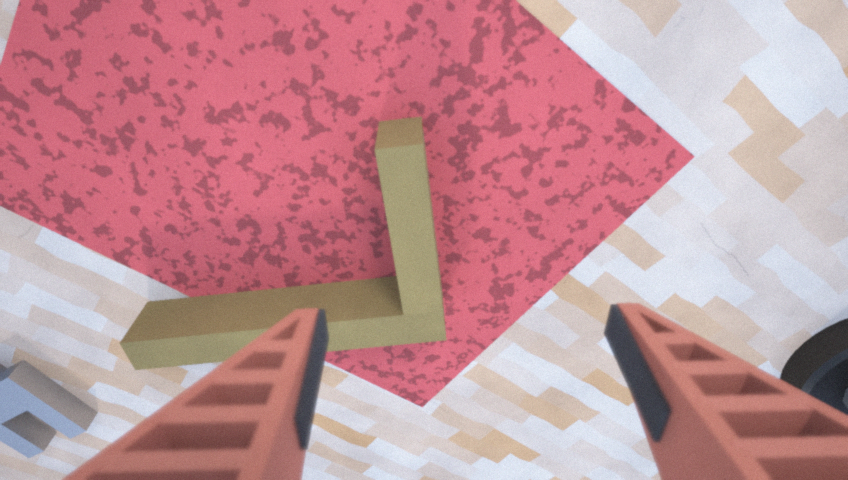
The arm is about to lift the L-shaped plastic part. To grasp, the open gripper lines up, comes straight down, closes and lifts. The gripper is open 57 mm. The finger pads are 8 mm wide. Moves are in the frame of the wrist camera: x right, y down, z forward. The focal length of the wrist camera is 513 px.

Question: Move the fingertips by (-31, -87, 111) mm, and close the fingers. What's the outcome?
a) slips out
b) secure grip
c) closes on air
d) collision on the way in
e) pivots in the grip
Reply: c
